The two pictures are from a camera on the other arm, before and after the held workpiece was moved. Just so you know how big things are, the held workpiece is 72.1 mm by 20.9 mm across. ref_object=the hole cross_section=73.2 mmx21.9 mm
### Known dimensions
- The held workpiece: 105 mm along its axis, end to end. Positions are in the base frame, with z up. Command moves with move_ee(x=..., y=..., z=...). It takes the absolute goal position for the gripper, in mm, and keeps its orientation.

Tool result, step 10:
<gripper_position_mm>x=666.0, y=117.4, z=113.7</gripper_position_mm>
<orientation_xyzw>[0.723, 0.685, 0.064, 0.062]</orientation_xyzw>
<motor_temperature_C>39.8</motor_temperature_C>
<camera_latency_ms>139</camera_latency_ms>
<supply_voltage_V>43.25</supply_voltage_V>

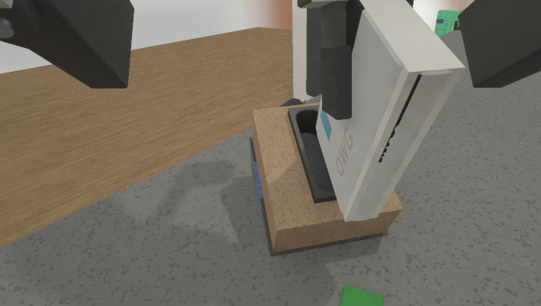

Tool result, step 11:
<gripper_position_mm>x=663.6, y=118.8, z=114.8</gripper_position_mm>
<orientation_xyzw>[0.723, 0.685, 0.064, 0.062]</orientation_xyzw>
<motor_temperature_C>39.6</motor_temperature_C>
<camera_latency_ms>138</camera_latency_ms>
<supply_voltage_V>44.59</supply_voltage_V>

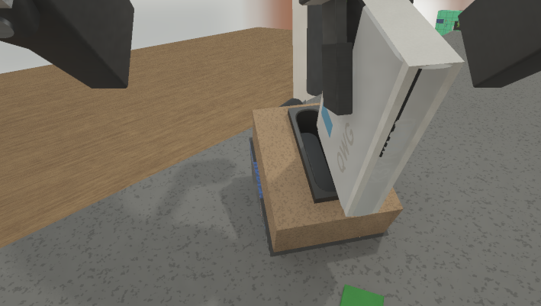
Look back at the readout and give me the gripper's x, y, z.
x=663.6, y=118.8, z=114.8
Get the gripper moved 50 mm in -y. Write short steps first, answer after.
Now at x=663.6, y=118.8, z=114.8
Move by x=0.0, y=-50.0, z=0.0
x: 663.6 + 0.0 = 663.6
y: 118.8 - 50.0 = 68.8
z: 114.8 + 0.0 = 114.8
Answer: move_ee(x=663.6, y=68.8, z=114.8)
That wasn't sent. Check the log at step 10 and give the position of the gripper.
x=666.0, y=117.4, z=113.7
